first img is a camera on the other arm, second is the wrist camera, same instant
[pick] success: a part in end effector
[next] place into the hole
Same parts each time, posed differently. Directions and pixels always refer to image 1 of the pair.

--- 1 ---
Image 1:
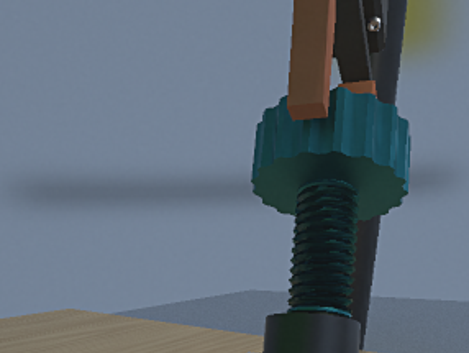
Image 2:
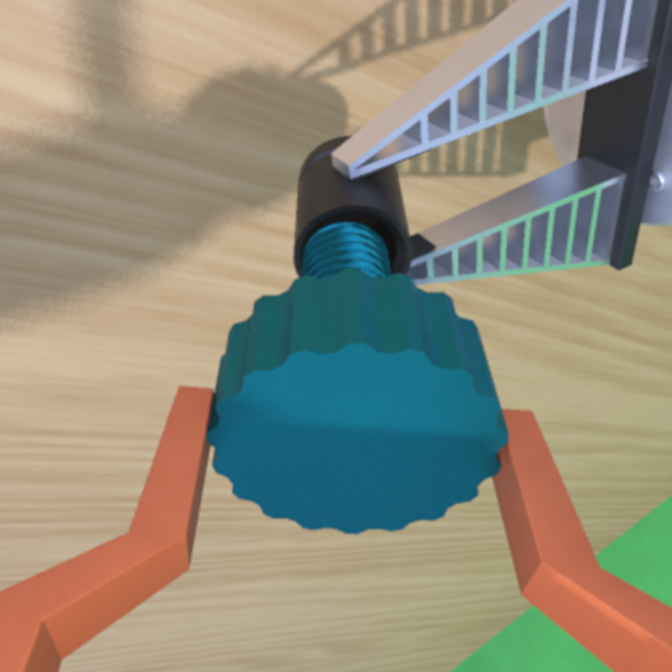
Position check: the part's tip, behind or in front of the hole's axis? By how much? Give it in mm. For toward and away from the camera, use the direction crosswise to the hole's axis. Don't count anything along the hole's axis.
Behind, 1.6 mm

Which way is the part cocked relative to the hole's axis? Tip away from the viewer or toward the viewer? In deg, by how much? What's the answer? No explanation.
0°

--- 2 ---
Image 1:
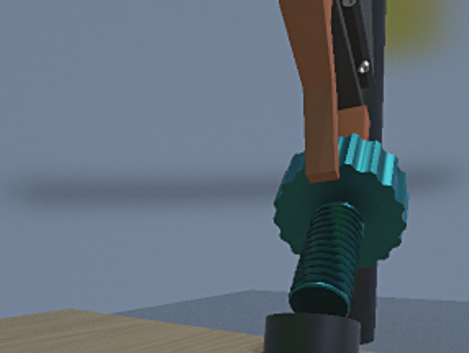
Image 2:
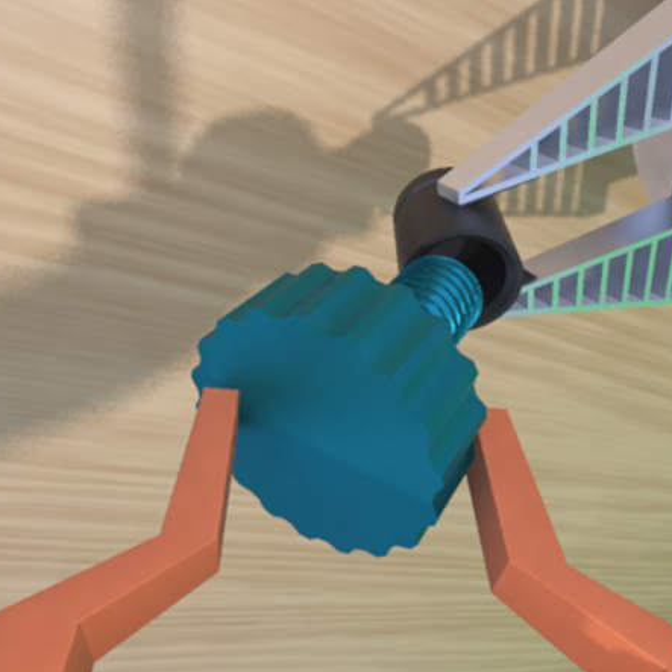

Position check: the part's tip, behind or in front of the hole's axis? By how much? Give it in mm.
Behind, 4.9 mm

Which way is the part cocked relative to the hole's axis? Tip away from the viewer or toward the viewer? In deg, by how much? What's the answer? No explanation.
Toward, 28°

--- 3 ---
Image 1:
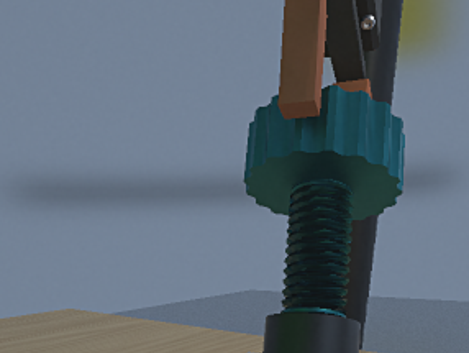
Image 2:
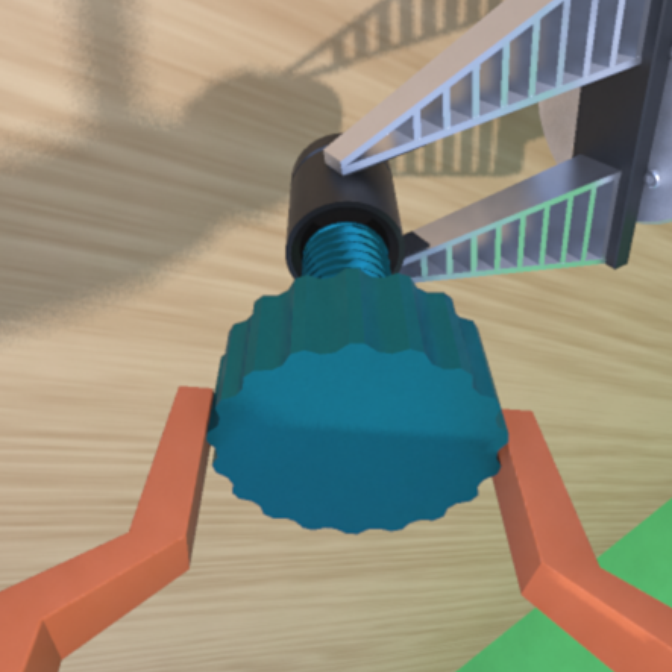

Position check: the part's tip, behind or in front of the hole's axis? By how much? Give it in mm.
0.0 mm

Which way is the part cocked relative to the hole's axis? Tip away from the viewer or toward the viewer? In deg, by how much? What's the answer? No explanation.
0°

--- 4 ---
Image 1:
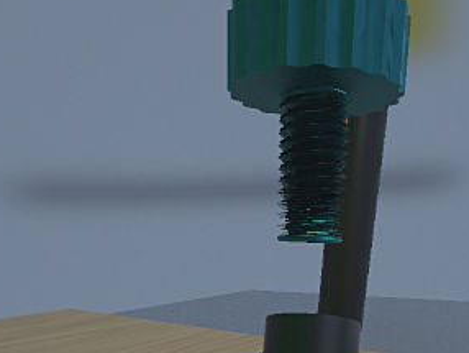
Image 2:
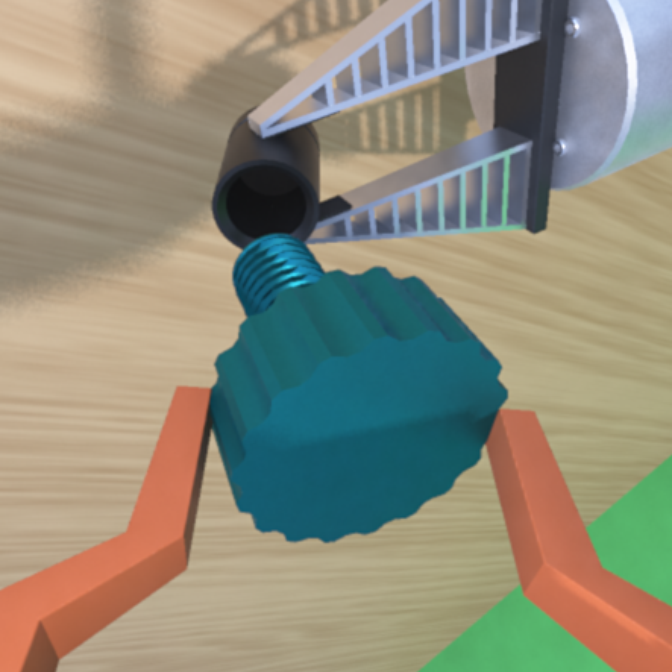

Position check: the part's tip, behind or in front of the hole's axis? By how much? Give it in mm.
In front, 2.5 mm

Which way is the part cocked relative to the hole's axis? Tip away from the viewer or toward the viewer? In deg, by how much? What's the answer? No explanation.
Away, 21°

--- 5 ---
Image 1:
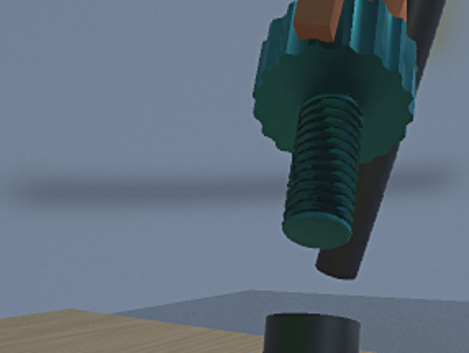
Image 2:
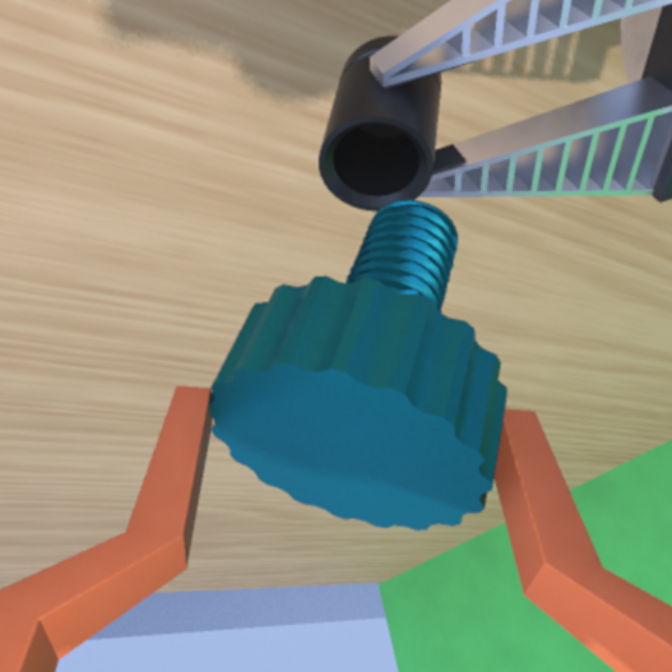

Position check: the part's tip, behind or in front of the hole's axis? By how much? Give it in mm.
In front, 11.0 mm

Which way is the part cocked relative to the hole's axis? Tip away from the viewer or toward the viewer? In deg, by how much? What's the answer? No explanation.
Toward, 8°

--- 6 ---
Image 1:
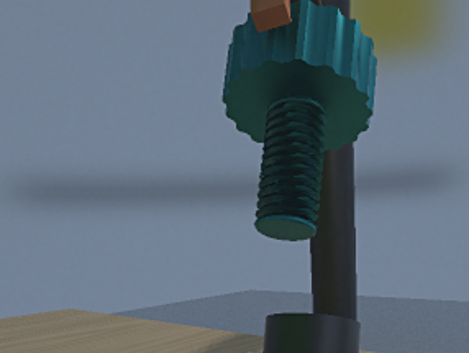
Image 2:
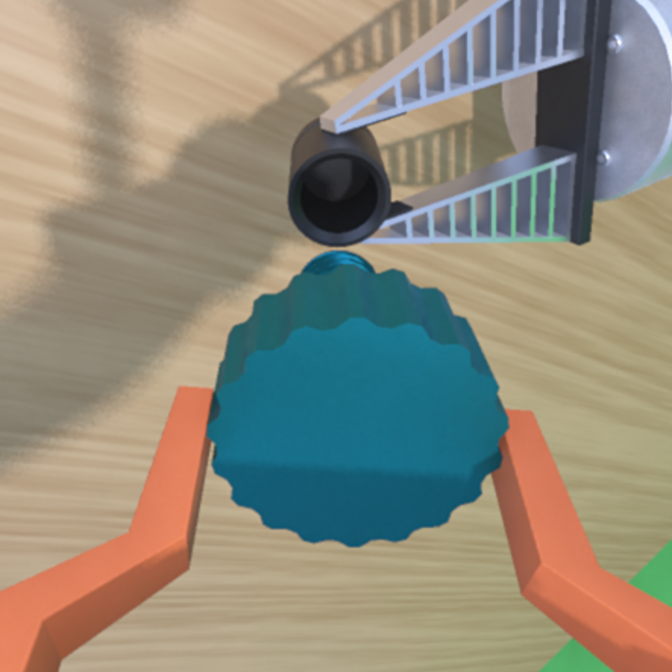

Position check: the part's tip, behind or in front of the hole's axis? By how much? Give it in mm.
Behind, 3.6 mm

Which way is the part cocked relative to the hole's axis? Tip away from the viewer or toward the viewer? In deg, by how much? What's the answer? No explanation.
Away, 1°
